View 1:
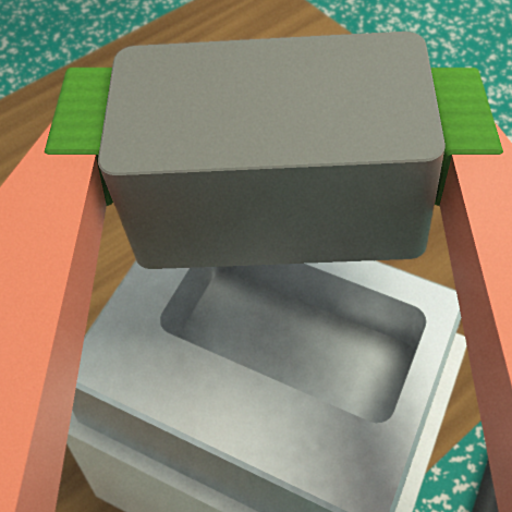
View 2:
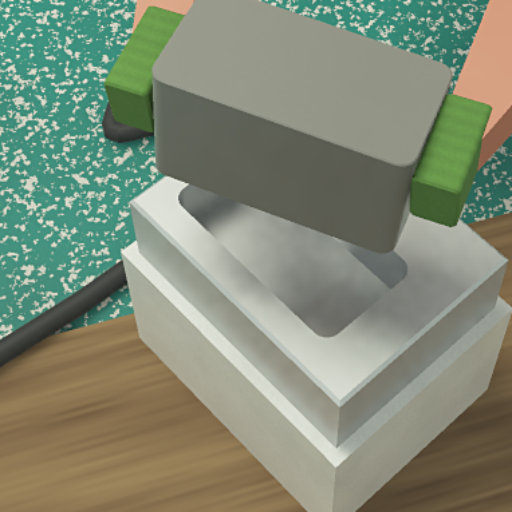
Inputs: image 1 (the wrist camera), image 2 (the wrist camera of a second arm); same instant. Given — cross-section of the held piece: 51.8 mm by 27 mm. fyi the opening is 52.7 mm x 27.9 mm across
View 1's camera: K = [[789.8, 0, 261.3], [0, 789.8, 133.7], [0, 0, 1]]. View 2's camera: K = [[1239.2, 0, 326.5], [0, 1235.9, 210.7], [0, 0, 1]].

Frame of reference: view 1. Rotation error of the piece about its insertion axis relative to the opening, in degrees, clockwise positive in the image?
-25
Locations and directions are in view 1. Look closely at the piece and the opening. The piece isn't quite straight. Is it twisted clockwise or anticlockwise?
anticlockwise
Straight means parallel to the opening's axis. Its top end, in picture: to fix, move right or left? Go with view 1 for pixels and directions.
right
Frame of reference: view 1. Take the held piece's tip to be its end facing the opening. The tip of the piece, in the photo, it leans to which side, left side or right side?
right
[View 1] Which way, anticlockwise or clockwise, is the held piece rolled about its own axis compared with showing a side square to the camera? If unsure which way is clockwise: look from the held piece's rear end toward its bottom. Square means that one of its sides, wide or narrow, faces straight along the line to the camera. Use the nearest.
clockwise
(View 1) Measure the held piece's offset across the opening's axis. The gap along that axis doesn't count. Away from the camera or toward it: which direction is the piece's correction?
Toward the camera.
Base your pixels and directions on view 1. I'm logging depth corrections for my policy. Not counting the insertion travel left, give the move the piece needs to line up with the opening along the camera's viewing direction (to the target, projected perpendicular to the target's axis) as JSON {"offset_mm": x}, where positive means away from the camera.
{"offset_mm": -5.1}
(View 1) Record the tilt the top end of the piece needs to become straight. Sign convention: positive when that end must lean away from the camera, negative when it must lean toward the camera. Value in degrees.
3°
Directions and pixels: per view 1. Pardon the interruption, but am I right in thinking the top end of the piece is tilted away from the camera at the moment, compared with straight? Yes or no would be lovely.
No
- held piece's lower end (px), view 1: (278, 200)
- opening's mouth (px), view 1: (292, 319)
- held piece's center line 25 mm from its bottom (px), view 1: (270, 114)
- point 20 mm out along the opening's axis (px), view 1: (292, 269)
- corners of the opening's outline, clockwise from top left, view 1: (213, 228), (430, 312), (387, 429), (153, 326)
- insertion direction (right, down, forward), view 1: [0.03, 0.67, 0.75]
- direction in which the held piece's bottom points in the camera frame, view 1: [0.07, 0.62, 0.78]
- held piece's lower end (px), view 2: (293, 165)
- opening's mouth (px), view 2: (291, 232)
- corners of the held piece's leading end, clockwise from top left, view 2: (204, 79), (432, 159), (390, 258), (149, 170)
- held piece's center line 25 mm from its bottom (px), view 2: (302, 85)
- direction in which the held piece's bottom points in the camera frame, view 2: [-0.09, 0.57, 0.81]
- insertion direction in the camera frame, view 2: [-0.03, 0.55, 0.84]
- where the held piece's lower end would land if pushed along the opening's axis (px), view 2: (293, 253)
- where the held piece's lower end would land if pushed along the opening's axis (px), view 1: (280, 298)
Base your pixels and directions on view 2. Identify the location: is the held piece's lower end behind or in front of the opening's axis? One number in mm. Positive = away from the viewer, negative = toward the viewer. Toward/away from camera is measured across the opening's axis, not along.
-5.7
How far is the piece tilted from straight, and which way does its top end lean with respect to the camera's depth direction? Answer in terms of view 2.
2 degrees, top end away from the camera
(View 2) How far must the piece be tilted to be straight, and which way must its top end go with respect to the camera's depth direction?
2 degrees, top end toward the camera
